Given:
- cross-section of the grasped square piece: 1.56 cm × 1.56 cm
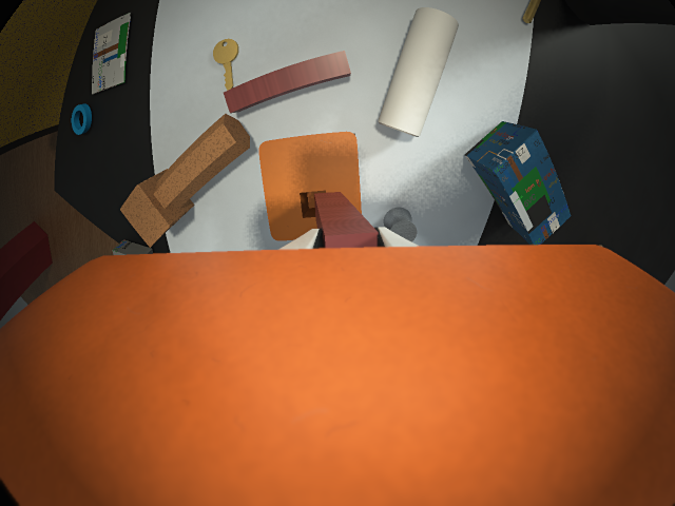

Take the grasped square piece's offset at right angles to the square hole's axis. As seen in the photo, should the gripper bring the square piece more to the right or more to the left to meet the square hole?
It should bring it more to the left.
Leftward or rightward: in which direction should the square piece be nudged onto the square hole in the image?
Leftward
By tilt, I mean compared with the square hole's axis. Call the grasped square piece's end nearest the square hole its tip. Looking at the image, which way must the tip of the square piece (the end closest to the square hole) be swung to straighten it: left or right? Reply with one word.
right
